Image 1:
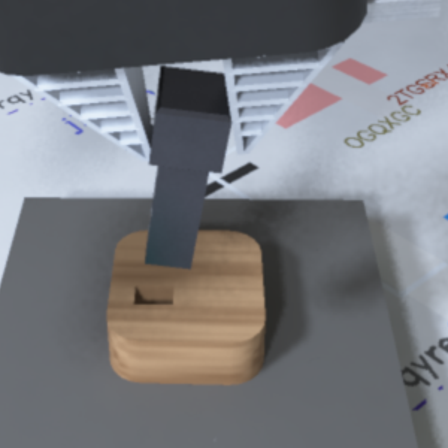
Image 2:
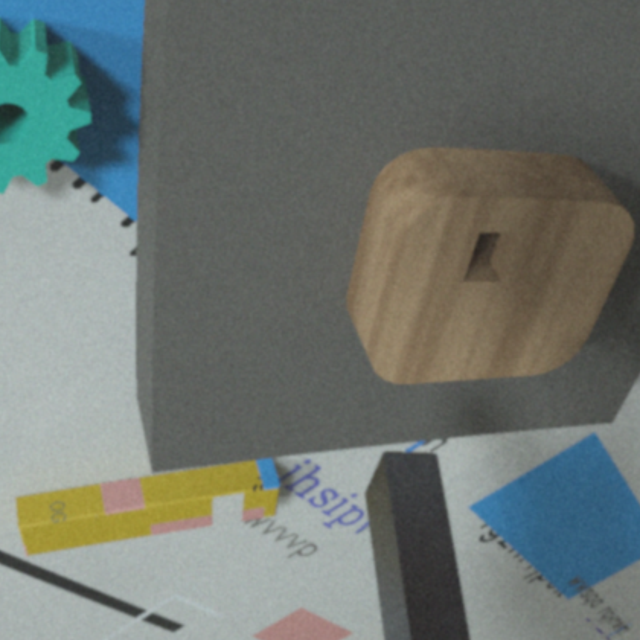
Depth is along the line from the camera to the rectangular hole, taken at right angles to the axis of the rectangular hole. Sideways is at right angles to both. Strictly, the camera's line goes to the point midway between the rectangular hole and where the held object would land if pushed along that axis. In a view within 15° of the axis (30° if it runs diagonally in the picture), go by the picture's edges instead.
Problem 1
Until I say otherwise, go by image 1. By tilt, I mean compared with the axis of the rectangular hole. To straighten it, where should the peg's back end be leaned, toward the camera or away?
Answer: It should be leaned away from the camera.
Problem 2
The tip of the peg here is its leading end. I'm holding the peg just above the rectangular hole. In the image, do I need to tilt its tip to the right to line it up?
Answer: Yes
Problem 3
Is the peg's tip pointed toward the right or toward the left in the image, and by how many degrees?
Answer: Toward the left, 7°
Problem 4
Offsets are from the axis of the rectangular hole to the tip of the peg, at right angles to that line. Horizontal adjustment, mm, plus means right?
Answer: -4.4 mm
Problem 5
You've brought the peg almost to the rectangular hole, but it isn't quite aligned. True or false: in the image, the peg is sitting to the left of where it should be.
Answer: False
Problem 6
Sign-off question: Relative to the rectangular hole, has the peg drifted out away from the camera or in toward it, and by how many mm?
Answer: In toward the camera, 33.0 mm
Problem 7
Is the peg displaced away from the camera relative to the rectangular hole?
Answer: No
